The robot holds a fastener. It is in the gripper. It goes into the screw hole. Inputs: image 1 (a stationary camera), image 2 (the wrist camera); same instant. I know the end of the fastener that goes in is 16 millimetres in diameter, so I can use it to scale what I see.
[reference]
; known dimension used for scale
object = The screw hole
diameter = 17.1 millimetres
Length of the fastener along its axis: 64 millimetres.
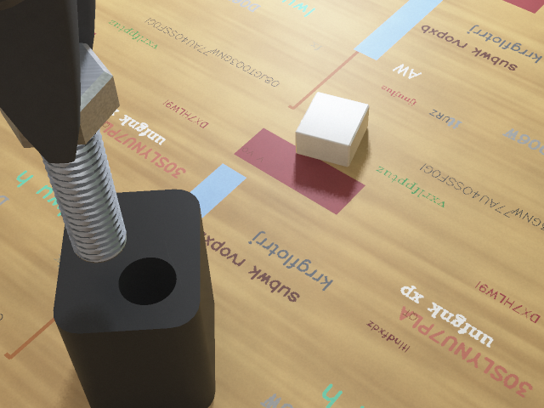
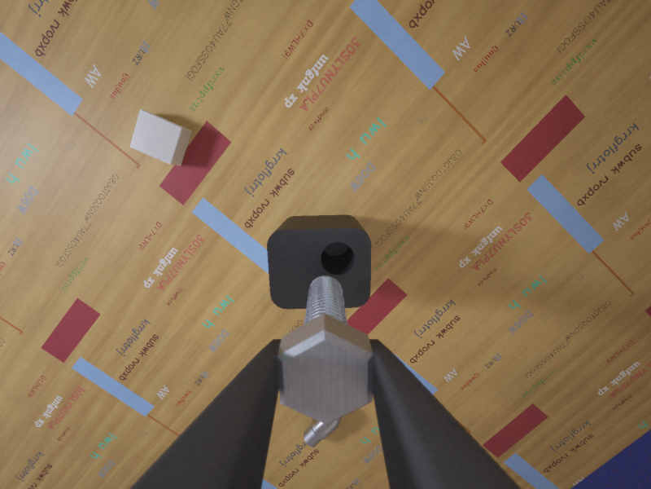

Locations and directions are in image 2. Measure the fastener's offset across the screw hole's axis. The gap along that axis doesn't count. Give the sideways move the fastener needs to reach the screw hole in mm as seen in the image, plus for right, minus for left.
+7 mm
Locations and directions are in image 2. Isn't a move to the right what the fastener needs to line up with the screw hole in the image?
Yes
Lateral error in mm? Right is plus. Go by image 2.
-7 mm
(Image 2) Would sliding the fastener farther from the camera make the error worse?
Yes
